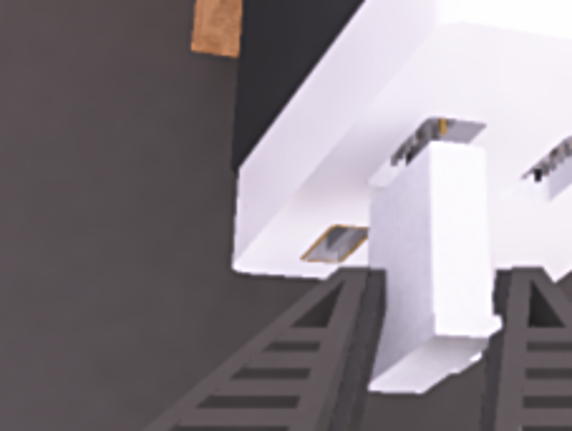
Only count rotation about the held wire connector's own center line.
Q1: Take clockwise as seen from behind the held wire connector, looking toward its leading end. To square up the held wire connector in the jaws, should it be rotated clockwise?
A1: No

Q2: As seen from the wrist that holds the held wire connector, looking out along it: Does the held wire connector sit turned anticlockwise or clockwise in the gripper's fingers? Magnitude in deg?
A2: 28 degrees clockwise

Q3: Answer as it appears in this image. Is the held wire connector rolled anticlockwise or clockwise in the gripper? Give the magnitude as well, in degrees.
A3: 28 degrees clockwise

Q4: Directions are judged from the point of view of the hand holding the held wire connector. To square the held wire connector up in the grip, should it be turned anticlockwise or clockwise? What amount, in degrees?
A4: 28 degrees anticlockwise
